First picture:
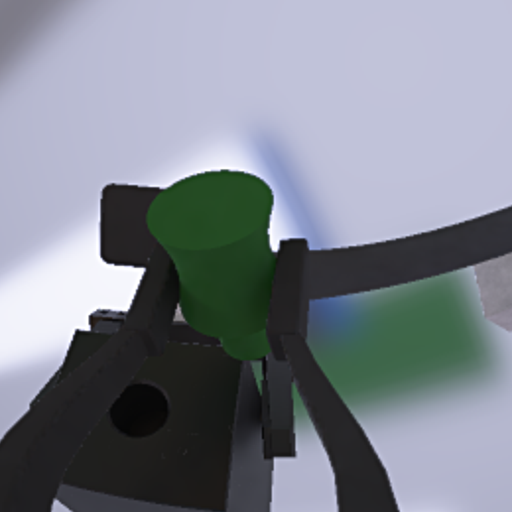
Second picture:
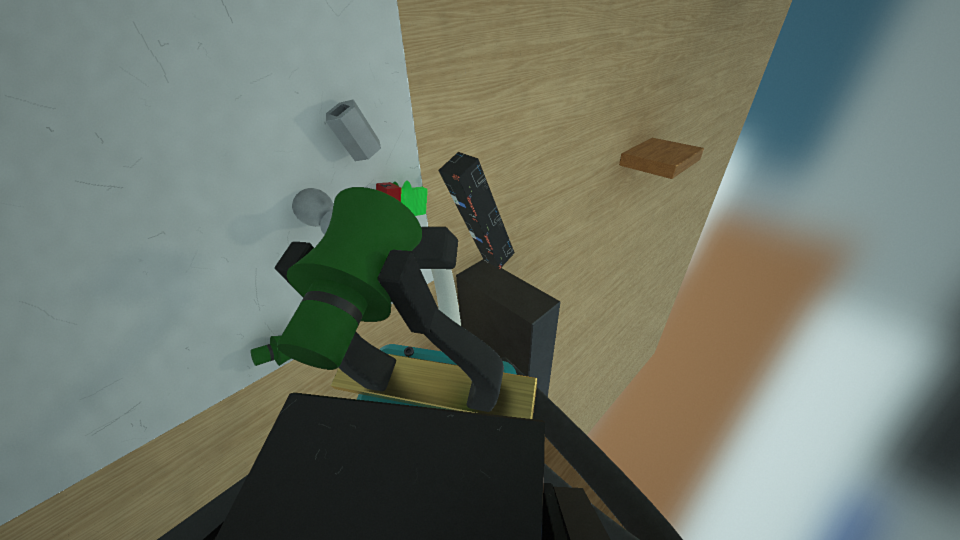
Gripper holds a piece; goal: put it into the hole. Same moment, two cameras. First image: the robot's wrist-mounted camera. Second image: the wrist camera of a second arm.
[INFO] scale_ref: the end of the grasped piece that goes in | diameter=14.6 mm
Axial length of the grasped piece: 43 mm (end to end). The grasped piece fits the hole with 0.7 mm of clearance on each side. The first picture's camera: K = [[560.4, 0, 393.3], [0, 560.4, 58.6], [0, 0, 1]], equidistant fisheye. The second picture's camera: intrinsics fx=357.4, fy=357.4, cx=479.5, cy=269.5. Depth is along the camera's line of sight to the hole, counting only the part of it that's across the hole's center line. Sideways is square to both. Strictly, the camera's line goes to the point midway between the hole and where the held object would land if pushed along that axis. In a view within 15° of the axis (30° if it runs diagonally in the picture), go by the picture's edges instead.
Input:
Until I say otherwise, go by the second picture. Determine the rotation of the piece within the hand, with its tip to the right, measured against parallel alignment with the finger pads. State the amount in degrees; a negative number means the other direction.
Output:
0.0
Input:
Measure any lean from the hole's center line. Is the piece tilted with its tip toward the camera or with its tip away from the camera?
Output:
It's tilted 6.3° with its tip away from the camera.
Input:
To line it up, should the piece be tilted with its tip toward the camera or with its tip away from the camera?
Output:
Tilt it 6.3° with its tip toward the camera.
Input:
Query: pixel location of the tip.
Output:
(307, 357)
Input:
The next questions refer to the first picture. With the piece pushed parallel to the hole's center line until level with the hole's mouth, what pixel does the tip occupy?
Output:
(255, 358)
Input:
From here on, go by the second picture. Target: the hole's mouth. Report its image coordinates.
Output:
(435, 440)
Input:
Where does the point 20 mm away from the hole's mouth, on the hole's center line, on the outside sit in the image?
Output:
(452, 363)
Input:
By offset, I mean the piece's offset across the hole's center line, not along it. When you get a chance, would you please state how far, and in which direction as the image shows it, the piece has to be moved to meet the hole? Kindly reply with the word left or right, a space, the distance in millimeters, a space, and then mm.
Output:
right 34.0 mm
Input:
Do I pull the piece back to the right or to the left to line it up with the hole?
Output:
right
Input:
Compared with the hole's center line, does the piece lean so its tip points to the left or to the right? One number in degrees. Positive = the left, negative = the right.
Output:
1.7
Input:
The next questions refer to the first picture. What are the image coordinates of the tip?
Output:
(250, 339)
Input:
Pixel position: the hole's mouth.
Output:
(137, 407)
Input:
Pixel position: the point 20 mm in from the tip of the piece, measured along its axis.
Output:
(232, 285)
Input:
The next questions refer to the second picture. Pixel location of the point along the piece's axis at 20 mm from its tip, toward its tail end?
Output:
(345, 286)
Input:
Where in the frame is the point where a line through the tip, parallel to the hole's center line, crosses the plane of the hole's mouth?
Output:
(287, 396)
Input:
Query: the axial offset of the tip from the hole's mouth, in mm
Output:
9.2
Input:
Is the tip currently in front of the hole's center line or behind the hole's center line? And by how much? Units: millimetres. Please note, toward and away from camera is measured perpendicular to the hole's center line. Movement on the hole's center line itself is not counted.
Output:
3.7 mm in front
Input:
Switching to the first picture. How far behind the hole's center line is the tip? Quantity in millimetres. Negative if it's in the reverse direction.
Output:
1.8
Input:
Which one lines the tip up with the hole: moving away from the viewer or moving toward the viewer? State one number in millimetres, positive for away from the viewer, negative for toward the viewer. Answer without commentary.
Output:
-1.8
